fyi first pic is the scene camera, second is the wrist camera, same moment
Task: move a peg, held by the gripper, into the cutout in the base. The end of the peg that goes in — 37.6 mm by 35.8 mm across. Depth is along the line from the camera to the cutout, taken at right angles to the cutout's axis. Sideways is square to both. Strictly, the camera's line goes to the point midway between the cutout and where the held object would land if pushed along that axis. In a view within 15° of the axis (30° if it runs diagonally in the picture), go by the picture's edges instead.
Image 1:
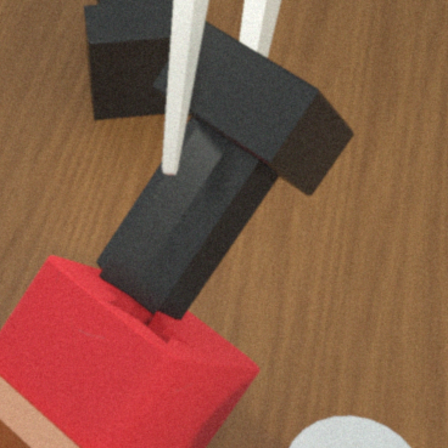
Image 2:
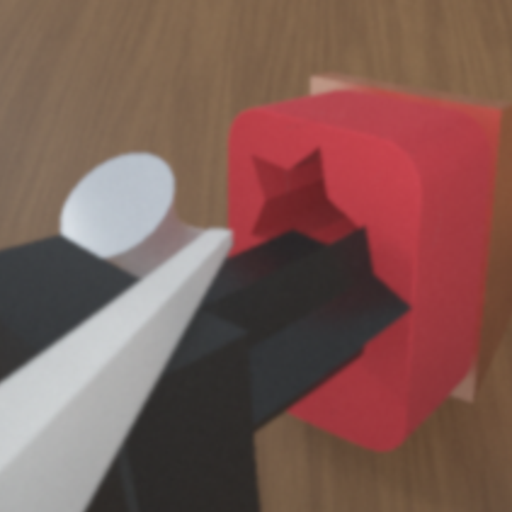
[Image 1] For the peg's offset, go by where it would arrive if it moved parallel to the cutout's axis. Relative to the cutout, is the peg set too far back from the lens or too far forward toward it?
Too far back from the lens, 20.9 mm.
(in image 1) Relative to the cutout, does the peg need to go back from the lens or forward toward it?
Forward toward the lens, 20.9 mm.
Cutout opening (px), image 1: [146, 318]
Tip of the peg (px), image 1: [133, 293]
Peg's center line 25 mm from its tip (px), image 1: [173, 235]
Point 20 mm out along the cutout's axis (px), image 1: [179, 268]
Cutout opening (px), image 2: [298, 211]
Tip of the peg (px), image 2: [345, 284]
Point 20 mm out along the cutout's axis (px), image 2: [245, 233]
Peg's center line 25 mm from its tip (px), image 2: [282, 322]
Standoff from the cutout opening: 1.2 mm
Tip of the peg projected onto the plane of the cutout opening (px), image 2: [348, 283]
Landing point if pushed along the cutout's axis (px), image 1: [132, 296]
